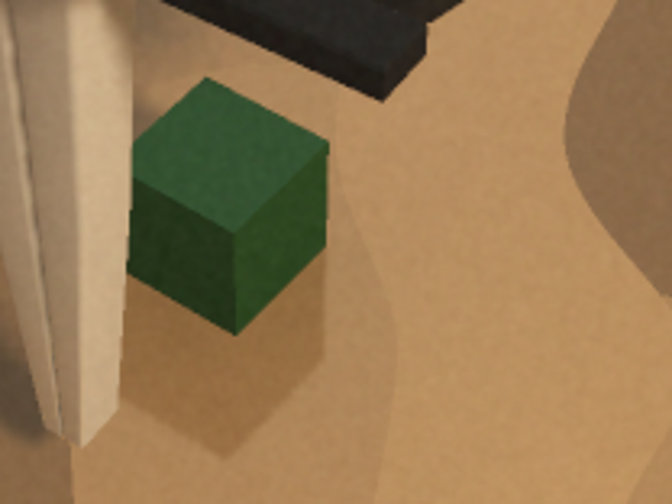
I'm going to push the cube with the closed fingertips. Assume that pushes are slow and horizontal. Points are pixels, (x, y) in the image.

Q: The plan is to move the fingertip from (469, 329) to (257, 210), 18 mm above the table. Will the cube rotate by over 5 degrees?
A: No.
